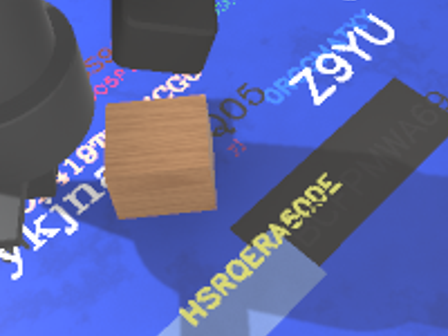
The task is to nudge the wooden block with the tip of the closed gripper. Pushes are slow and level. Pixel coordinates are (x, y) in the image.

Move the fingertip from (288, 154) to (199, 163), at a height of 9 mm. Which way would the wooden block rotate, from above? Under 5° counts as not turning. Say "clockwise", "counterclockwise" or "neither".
neither
